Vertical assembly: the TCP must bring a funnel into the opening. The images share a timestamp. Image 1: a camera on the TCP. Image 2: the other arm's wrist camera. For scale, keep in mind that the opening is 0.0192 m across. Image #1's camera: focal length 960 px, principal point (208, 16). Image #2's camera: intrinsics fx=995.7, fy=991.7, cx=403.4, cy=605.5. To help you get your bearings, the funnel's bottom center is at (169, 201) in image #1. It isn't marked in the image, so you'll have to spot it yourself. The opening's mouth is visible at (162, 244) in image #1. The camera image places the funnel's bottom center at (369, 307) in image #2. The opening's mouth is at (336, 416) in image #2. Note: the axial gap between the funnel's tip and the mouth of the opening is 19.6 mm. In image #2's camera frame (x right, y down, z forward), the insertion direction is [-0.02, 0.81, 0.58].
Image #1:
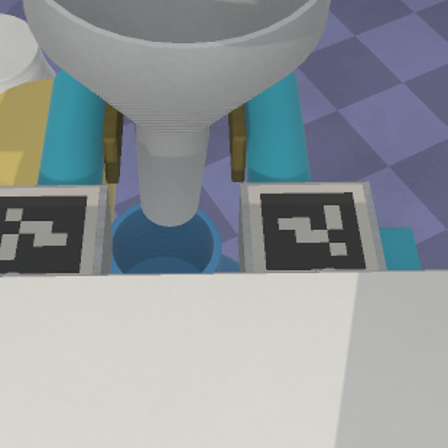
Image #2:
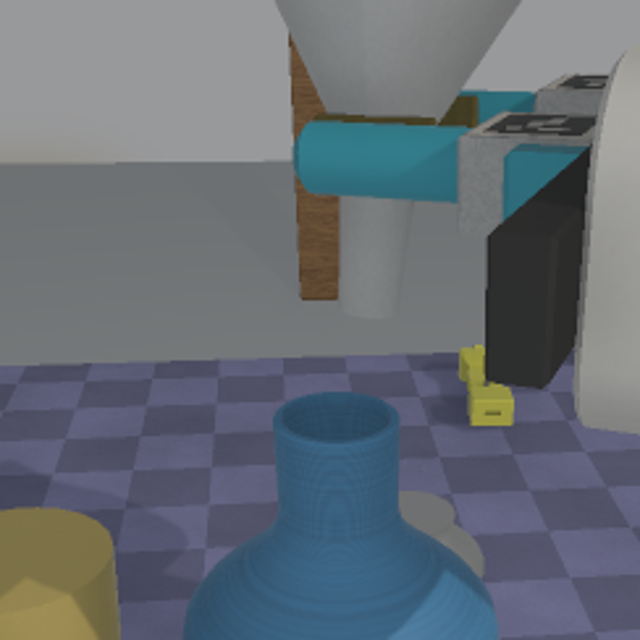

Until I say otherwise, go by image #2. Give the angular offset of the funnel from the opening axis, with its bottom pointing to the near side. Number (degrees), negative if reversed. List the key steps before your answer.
If it were straight, the funnel would be seen about 71° from end-on
It's seen about 71° from end-on
Its top leans 71 - 71 = 0°
Answer: 0
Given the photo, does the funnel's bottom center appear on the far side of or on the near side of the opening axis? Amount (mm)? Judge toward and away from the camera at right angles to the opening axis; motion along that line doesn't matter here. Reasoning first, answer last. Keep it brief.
Image #2: bottom at (369, 307), opening at (336, 416)
Image #1: bottom at (169, 201), opening at (162, 244)
Let g be the gap along the axis, d the offset away from image #2's camera, and s the offset to the right in image #2
s ≈ 5.7 mm
In image #2 it looks 17.3 mm out along the axis: 0.91 g + 0.42 d - 0.01 s = 17.3
In image #1 it looks 1.2 mm across the axis (right is positive): 0.92 d + 0.39 s = 1.2
Solving: g = 19.6 mm, d = -1.1 mm
Answer: Near side, 1.1 mm
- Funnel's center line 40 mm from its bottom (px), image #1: (175, 38)
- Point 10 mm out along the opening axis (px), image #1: (162, 210)
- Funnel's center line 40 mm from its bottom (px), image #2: (389, 26)
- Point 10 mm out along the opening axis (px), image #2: (335, 361)
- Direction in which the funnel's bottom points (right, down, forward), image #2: [-0.09, 0.81, 0.58]
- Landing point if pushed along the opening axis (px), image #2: (369, 418)
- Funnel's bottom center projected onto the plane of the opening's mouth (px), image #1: (170, 269)
